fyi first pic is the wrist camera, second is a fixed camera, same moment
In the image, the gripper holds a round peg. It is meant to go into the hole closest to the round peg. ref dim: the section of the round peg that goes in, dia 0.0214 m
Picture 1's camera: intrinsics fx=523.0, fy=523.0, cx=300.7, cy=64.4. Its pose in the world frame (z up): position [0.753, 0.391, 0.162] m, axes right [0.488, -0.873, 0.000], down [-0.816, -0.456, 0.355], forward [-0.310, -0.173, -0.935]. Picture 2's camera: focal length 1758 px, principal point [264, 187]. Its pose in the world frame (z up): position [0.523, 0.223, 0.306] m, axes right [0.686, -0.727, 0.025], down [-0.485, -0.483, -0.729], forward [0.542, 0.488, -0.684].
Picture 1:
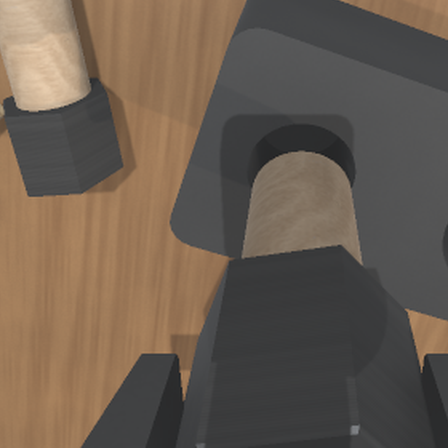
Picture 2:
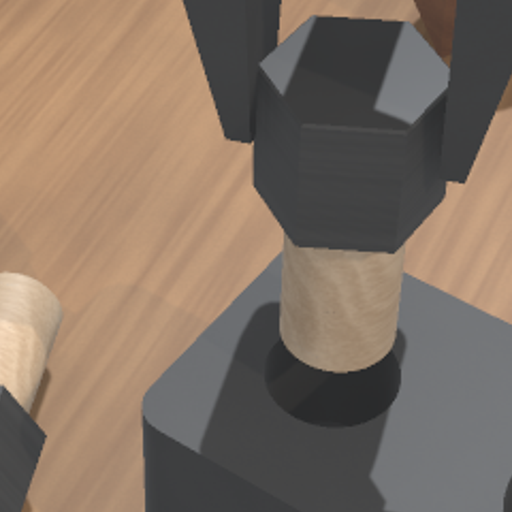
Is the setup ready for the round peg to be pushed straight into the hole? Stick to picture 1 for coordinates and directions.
Yes. It's lined up and straight, so guide it straight in.
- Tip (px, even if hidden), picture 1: [301, 189]
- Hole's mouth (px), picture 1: [301, 172]
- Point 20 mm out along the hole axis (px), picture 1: [301, 226]
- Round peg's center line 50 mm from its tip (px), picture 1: [301, 411]
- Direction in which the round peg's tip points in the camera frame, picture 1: [0.00, -0.35, 0.93]
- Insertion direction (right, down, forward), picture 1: [0.00, -0.35, 0.93]
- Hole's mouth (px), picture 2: [332, 373]
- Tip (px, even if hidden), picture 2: [337, 335]
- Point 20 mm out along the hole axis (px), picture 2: [338, 300]
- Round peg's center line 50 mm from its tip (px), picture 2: [353, 131]
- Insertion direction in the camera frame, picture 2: [-0.02, 0.73, 0.68]
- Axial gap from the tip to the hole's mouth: 0.0092 m
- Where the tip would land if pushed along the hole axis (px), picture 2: [334, 367]
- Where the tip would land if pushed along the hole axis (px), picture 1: [301, 166]
